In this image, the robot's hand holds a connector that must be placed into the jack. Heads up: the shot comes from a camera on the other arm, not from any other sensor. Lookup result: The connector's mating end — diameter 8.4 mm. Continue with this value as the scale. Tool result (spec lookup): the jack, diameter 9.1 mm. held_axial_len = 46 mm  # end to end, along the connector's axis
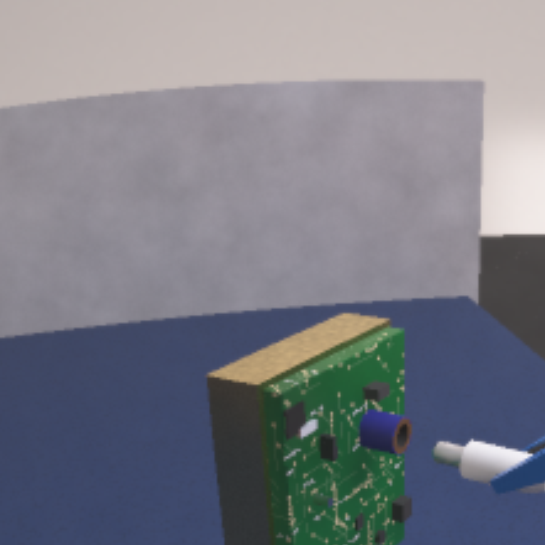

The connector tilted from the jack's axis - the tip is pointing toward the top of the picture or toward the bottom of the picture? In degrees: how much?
up, 0.8°

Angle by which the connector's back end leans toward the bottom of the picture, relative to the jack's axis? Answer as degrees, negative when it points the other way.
+0.8

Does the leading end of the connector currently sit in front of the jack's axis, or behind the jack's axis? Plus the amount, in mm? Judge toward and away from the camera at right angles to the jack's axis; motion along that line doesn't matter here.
behind, 8.3 mm

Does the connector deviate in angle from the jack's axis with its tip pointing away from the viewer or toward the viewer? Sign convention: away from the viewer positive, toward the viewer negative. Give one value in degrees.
+1.5

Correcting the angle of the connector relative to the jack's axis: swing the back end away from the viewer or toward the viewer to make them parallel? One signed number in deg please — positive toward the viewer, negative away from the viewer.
-1.5
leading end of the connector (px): [436, 451]
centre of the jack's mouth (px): [402, 435]
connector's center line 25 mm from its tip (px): [495, 465]
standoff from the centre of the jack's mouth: 11.0 mm
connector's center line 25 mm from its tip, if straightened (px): [496, 465]
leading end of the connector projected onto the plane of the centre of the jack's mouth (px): [410, 445]
